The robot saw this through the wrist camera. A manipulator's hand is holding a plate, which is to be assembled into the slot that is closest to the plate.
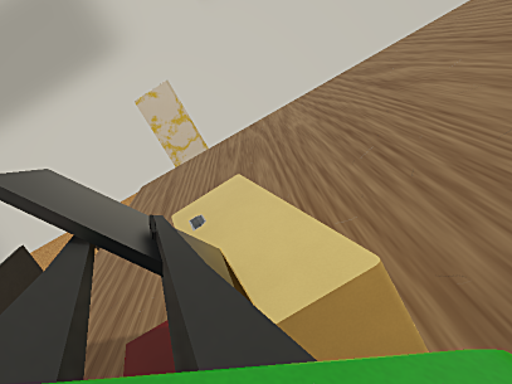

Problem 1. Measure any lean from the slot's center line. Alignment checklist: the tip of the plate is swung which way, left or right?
right
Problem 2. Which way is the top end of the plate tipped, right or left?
It's tipped left.
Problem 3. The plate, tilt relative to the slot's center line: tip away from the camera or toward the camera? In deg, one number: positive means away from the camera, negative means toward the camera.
-12.0
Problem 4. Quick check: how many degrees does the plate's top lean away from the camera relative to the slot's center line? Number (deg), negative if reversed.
12.0
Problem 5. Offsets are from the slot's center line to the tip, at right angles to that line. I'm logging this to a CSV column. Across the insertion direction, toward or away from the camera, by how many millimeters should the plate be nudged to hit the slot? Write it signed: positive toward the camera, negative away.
-8.6
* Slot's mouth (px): (228, 279)
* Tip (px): (225, 273)
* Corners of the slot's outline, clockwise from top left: (208, 255), (219, 248), (259, 314), (242, 324)
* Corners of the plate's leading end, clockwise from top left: (220, 249), (239, 298), (233, 310), (216, 257)
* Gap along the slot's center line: 7.4 mm
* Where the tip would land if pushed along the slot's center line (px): (235, 288)
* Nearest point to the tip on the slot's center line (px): (219, 264)
